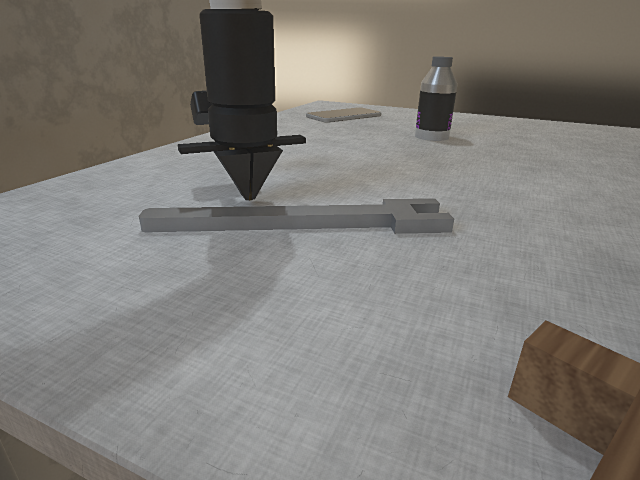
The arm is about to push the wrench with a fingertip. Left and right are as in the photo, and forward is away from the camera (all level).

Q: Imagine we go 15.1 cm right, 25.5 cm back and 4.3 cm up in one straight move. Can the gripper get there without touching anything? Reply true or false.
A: false
